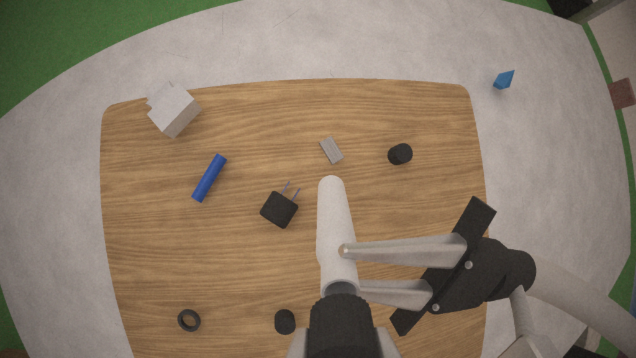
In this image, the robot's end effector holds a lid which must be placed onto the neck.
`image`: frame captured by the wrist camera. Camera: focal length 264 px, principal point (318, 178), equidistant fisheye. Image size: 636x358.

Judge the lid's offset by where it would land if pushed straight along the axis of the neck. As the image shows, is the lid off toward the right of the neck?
No
